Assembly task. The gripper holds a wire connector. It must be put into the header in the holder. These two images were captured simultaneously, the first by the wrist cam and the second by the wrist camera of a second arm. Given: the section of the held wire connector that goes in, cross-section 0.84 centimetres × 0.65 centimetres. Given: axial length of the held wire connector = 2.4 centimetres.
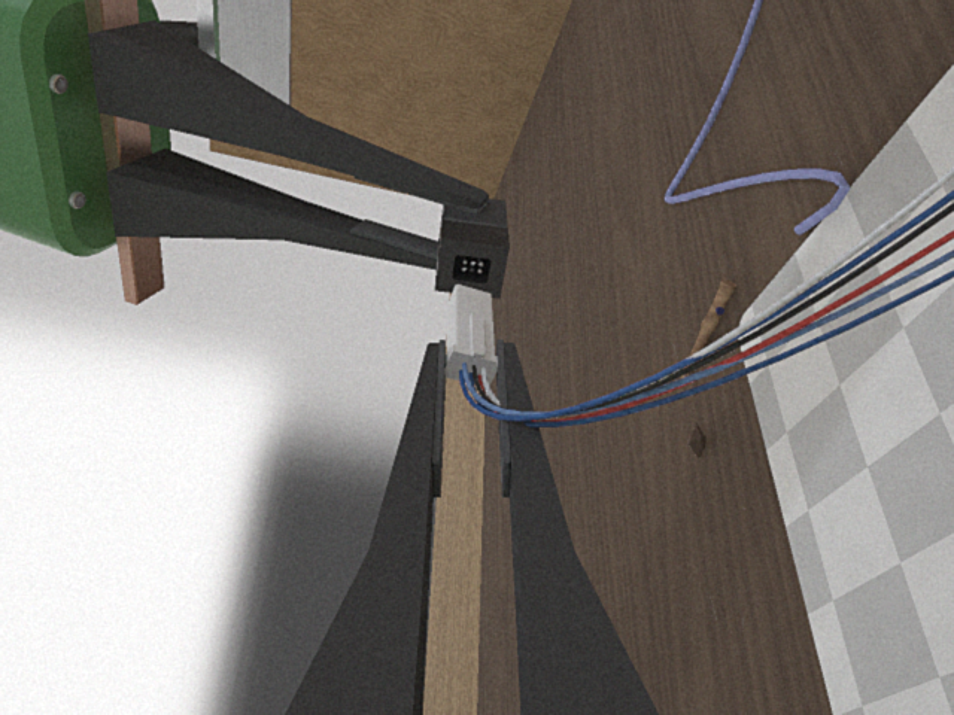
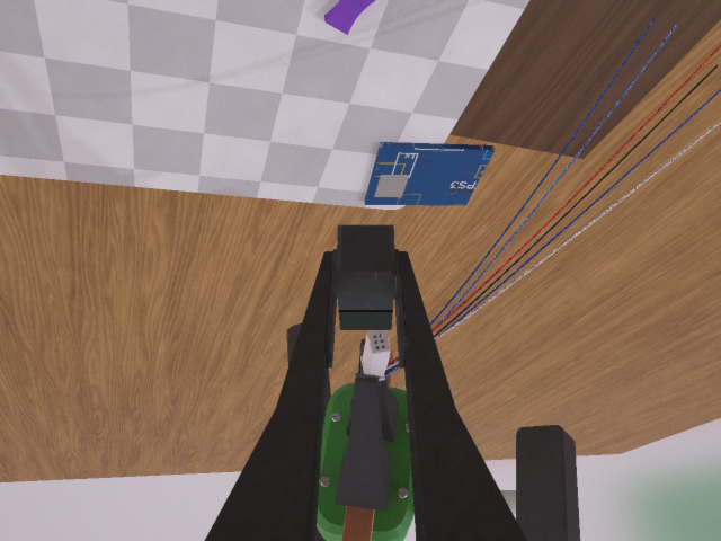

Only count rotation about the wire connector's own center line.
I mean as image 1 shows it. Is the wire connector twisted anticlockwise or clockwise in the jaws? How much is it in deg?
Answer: 20° clockwise

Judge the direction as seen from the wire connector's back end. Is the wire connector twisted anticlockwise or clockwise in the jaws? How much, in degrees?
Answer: 20° clockwise

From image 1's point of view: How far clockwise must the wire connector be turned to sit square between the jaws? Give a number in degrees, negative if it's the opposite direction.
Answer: -20

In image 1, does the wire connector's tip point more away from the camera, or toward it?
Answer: Away

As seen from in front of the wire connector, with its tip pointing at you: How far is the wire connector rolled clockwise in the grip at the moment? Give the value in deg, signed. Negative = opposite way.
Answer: -20
